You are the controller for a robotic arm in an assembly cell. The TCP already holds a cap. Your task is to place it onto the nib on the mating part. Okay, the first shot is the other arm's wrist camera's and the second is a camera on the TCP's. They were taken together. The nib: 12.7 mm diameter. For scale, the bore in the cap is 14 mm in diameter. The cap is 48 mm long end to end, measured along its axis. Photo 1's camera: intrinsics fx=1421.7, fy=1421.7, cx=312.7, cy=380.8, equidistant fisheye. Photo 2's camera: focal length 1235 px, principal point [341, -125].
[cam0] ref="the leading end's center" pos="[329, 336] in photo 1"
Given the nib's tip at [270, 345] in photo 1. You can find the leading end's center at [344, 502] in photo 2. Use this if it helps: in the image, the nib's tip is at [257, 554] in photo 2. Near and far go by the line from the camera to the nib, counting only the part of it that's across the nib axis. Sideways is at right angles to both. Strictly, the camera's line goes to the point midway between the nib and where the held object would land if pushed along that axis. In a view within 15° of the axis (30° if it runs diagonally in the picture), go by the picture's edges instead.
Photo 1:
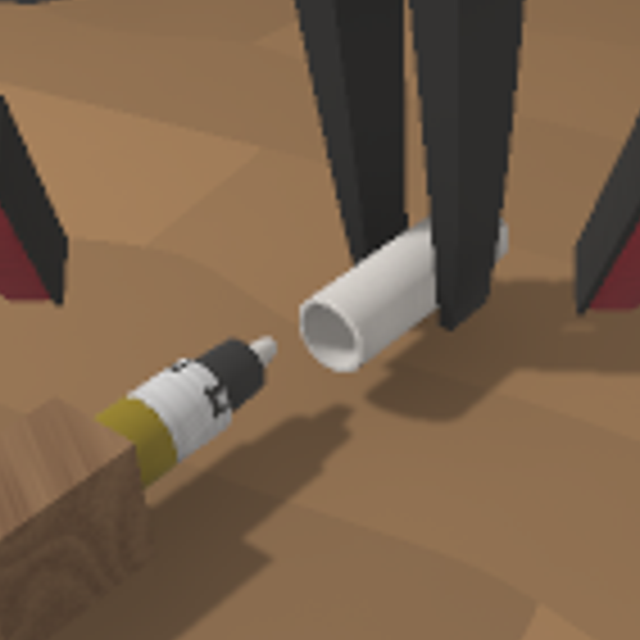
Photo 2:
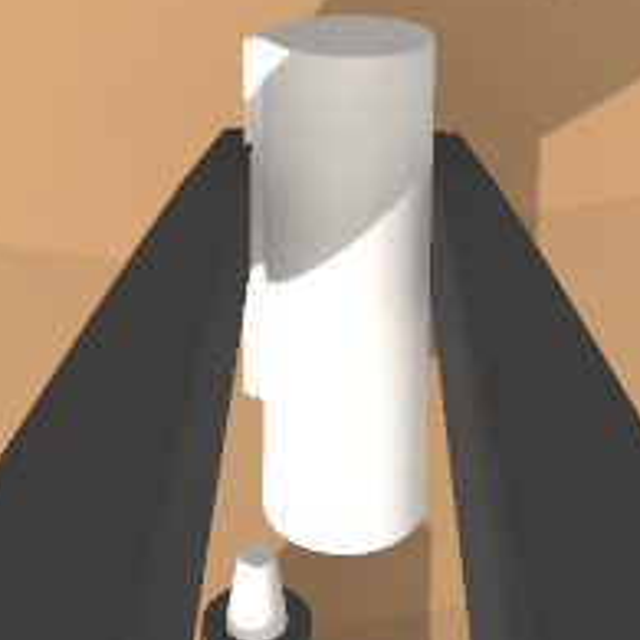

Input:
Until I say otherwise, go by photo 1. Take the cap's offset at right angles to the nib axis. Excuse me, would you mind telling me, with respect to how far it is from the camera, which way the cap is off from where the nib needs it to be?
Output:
Too near the camera

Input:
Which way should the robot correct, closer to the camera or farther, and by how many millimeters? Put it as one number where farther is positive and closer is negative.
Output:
+7 mm
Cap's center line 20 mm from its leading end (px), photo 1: [394, 288]
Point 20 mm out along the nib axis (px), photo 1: [338, 297]
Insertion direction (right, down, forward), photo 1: [-0.66, 0.49, -0.56]
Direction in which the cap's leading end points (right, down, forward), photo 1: [-0.66, 0.50, -0.57]
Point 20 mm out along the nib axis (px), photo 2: [259, 371]
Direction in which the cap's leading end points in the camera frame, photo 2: [-0.01, 0.99, 0.12]
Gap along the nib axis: 7 mm
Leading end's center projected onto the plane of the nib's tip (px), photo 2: [342, 568]
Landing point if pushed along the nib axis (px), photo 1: [304, 355]
